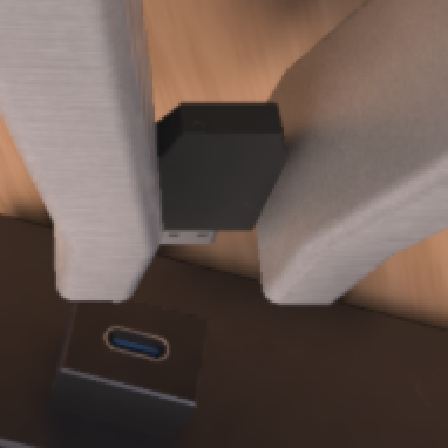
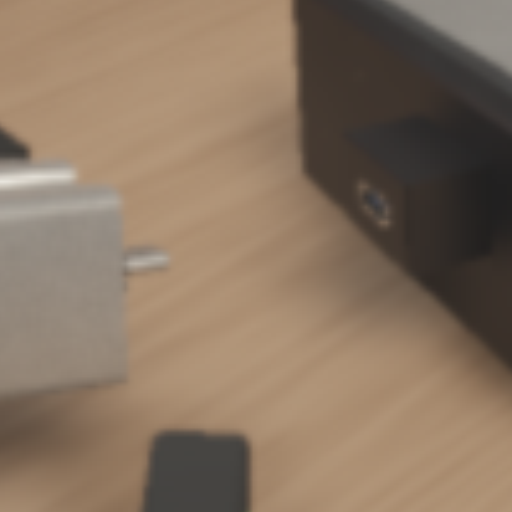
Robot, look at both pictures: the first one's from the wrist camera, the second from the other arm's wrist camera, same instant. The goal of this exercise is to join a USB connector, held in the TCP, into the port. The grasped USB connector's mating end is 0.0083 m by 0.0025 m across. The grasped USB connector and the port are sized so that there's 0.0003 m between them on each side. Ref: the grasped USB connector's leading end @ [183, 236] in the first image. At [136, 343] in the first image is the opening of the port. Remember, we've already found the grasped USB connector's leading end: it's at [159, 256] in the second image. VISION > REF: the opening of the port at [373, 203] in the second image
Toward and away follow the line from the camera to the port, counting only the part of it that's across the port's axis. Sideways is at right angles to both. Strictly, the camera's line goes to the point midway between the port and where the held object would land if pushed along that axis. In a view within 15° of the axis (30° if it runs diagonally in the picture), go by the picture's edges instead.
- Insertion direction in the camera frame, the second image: [0.92, -0.20, 0.35]
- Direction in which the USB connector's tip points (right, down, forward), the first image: [-0.08, 0.49, 0.87]
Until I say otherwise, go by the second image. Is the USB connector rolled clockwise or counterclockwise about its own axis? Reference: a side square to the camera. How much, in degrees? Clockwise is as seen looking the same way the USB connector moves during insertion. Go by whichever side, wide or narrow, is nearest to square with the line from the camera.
Unclear from this view: probably between 27° clockwise and 12° counterclockwise. A closer look or another angle would help.
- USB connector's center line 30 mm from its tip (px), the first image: [226, 127]
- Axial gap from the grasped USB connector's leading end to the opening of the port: 31.7 mm
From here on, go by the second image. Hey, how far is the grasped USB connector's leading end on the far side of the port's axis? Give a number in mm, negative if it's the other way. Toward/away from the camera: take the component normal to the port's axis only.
0.2
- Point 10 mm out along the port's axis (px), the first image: [149, 312]
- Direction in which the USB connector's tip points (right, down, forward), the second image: [0.90, -0.11, 0.41]
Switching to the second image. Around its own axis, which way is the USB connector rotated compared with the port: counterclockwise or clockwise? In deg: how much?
Counterclockwise, 15°
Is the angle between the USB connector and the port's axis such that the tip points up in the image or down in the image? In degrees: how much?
Down, 5°
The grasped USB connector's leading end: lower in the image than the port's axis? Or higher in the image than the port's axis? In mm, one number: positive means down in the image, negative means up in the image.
-0.1
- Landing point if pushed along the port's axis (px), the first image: [138, 343]
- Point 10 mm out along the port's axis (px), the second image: [308, 220]
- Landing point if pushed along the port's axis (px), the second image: [373, 203]
